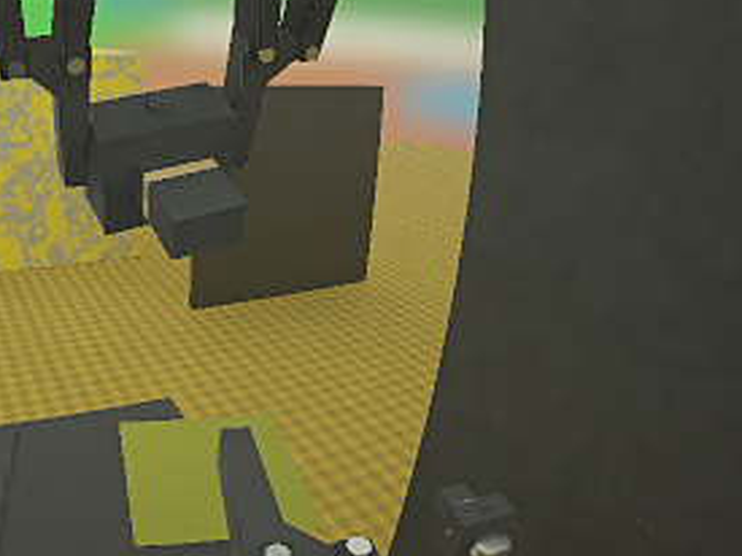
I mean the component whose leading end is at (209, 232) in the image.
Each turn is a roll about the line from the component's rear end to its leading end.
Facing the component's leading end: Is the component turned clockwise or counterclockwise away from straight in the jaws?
Counterclockwise
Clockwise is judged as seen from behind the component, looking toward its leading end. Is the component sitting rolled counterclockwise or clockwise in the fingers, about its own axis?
Clockwise
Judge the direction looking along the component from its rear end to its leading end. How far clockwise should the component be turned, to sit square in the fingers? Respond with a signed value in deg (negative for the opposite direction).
-5
